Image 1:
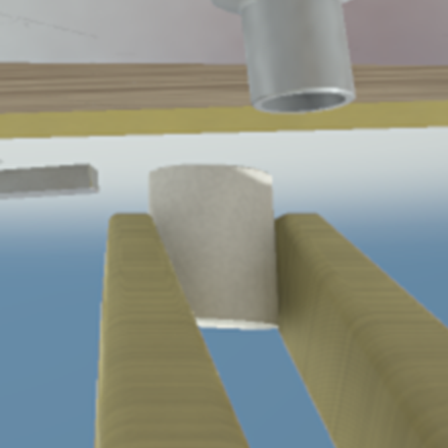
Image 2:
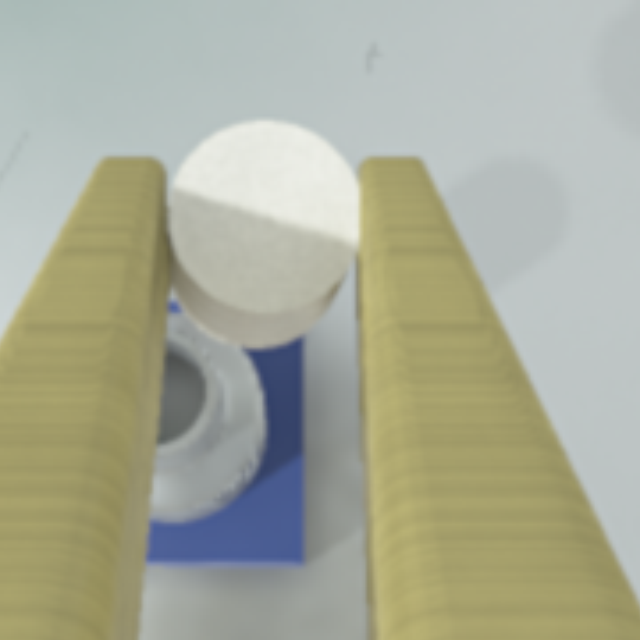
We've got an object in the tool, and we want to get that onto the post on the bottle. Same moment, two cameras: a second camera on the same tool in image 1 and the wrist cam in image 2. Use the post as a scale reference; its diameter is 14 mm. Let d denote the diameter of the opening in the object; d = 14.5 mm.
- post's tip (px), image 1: (303, 102)
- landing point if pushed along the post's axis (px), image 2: (256, 276)
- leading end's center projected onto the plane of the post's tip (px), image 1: (203, 121)
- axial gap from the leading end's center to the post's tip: 8 mm

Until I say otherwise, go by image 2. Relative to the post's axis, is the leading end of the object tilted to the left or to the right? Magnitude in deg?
4° left

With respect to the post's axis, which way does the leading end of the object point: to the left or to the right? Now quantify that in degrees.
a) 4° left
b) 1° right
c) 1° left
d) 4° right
a

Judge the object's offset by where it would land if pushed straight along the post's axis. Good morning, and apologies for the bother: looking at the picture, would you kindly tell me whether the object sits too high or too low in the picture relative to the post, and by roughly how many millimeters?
Too high, by 12 mm
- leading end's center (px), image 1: (209, 175)
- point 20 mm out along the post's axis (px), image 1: (322, 245)
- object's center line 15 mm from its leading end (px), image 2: (262, 230)
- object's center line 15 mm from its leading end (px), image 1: (211, 277)
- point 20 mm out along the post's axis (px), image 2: (135, 363)
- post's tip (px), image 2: (151, 391)
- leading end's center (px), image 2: (254, 261)
